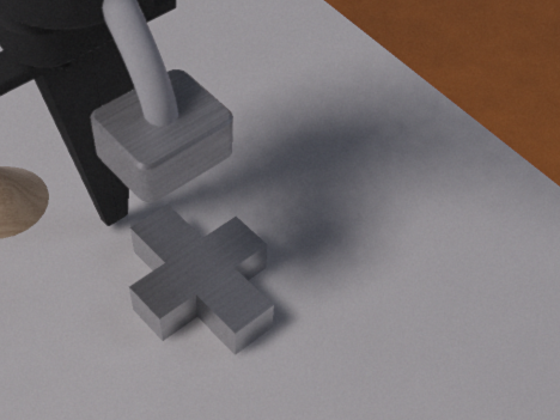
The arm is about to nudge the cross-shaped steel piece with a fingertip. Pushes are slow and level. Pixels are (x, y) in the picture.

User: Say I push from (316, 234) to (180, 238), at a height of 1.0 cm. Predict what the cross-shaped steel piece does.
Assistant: It slides, and turns counterclockwise by about 35° (seen from above).
